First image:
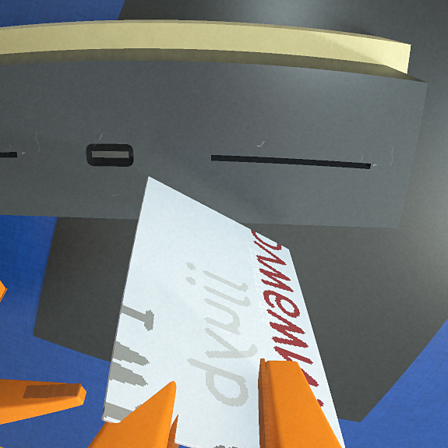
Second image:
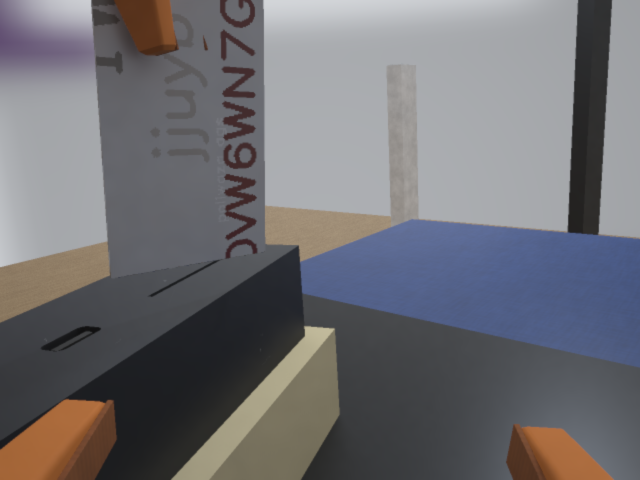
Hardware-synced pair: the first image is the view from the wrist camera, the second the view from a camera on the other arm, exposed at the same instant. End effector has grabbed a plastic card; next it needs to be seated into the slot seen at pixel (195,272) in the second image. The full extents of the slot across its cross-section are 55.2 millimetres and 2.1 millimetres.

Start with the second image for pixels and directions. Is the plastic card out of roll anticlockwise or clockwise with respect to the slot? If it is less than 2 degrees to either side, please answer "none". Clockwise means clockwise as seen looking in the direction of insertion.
clockwise
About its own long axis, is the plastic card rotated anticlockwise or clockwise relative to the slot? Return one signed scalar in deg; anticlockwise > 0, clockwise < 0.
-30
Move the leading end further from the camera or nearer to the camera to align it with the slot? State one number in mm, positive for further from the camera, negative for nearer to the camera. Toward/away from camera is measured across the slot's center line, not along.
+28.3
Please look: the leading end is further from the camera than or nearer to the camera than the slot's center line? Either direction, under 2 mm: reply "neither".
nearer
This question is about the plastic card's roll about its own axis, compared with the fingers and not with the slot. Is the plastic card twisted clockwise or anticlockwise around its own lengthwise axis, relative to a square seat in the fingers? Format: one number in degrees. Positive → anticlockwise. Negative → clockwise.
-30
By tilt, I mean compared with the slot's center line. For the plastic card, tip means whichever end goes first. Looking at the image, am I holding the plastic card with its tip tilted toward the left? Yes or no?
Yes
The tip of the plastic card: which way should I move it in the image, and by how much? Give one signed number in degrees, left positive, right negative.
-4°
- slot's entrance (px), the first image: x=293, y=161
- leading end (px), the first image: x=221, y=215
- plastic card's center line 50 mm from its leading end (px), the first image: x=232, y=323
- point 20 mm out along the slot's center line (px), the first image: x=304, y=184
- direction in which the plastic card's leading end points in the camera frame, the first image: [-0.07, -0.52, 0.85]
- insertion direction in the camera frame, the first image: [-0.03, -0.46, 0.89]
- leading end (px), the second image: x=195, y=263
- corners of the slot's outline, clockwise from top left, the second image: x=147, y=296, x=228, y=253, x=233, y=253, x=152, y=296
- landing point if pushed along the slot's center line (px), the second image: x=198, y=295
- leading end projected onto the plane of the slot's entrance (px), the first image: x=221, y=201
